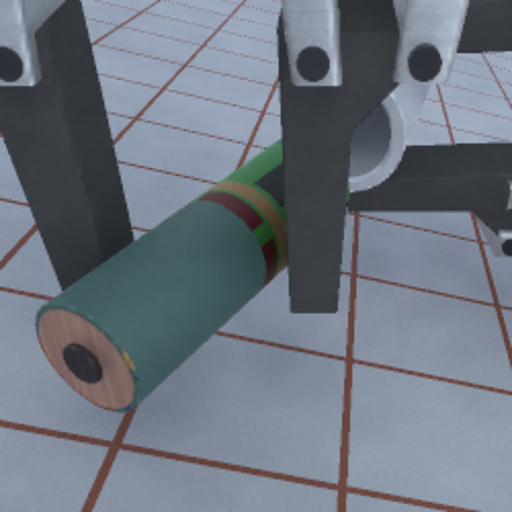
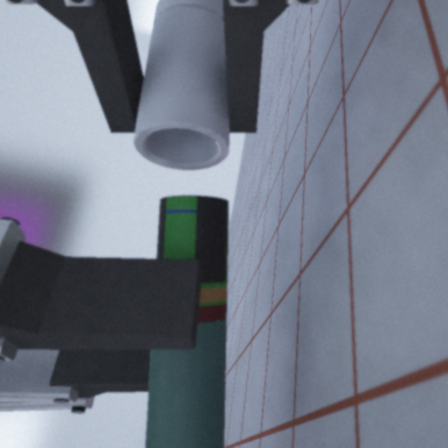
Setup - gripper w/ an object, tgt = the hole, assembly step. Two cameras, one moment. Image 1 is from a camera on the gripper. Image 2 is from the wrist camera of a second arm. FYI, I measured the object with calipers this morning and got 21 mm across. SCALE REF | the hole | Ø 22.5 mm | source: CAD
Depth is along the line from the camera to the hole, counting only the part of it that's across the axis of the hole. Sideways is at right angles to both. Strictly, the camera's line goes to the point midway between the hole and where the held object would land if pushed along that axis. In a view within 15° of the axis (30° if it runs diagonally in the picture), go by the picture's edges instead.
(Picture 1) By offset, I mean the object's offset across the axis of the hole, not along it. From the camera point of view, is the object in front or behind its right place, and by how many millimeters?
Behind, 5.9 mm
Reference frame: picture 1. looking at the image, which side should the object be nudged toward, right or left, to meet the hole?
right
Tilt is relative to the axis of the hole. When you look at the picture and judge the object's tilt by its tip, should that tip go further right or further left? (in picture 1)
The tip should go further left.
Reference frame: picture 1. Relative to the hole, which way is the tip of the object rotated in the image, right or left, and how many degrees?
Right, 13 degrees
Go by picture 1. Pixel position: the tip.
(308, 180)
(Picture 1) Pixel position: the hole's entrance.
(342, 133)
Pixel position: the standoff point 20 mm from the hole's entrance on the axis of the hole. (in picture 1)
(320, 172)
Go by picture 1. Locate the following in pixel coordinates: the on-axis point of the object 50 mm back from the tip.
(165, 296)
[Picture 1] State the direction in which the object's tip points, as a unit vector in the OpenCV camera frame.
[0.48, -0.60, 0.64]
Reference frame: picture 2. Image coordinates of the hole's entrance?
(182, 149)
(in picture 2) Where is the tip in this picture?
(194, 199)
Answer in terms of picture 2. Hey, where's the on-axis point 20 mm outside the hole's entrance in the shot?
(176, 209)
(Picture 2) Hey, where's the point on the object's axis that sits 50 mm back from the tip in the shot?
(187, 379)
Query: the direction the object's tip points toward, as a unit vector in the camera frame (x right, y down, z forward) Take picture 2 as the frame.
[0.00, -0.97, 0.22]
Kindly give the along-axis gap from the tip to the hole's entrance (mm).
15.4 mm
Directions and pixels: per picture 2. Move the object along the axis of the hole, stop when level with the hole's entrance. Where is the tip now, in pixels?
(198, 155)
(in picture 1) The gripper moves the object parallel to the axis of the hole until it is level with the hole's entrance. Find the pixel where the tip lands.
(325, 150)
